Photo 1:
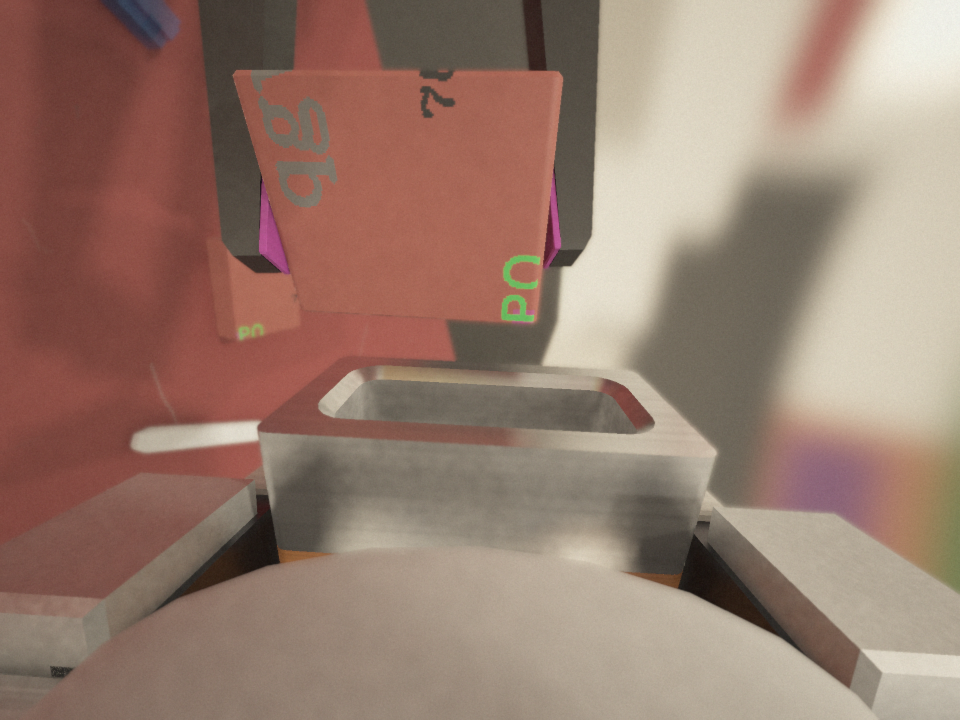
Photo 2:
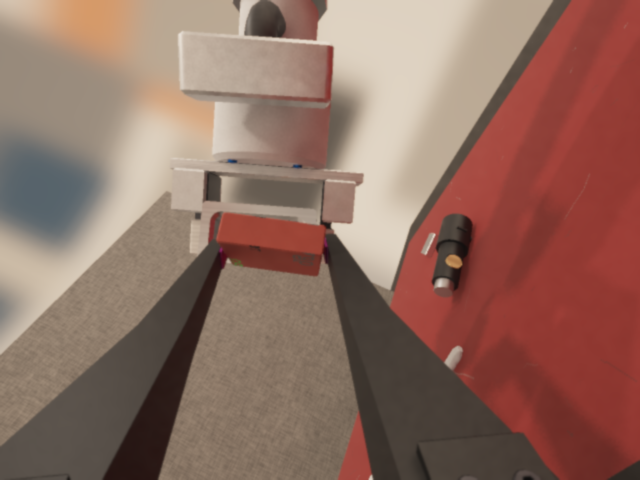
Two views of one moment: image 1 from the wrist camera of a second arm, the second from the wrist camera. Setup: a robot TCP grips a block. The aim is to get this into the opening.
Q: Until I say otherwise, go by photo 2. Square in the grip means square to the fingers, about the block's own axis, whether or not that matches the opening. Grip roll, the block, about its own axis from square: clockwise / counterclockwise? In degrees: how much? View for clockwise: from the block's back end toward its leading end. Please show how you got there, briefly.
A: Across its leading end, its midline runs from (235, 252) to (318, 264)
Square in the fingers, that would run from (234, 260) to (318, 256)
So it's rolled about 11° clockwise
Final answer: clockwise, 11 deg

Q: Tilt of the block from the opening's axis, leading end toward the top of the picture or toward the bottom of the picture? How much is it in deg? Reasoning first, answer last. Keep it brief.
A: Leading end at (277, 258)
30 mm back along its center line: (272, 235)
If it were straight, that would be at (268, 256)
The difference has a component of 20.6 px toward the top of the picture
At about 2.62 px/mm, that's 20.6 / 2.62 = 7.9 mm
Its back end leans asin(7.9 / 30) = 15° that way, so its leading end points toward the bottom of the picture
Final answer: down, 15 deg

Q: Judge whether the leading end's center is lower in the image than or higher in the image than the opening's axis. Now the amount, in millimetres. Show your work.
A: Leading end at (277, 258), opening at (257, 234)
Gap along the axis ≈ 11.9 mm
Pushed straight in, it lands at (279, 259)
Its miss has a component of 24.5 px toward the bottom of the picture
Scale that way ≈ 2.0 px/mm
Offset = 24.5 / 2.0 = 12.2 mm
Final answer: lower, 12.2 mm

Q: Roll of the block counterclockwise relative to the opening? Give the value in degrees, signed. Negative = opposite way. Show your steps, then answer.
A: Across its leading end, its midline runs from (235, 252) to (318, 264)
Matched to the opening, that would run from (234, 255) to (318, 261)
So it's rolled about 3° clockwise
Final answer: -3
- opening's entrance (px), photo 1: (486, 393)
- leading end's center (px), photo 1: (423, 303)
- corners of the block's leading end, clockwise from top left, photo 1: (302, 311), (332, 284), (532, 295), (533, 324)
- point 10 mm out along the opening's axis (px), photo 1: (489, 333)
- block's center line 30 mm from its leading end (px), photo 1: (405, 97)
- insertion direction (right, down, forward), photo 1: [-0.04, 0.94, 0.33]
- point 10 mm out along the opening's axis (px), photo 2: (253, 232)
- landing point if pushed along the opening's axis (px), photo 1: (423, 365)

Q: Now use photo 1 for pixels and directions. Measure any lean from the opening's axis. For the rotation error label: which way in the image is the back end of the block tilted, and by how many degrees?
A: Left, 3°

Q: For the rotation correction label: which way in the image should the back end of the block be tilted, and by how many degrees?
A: Right, 3°

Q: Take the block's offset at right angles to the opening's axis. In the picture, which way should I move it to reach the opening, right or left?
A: right

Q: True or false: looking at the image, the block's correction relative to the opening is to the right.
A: True
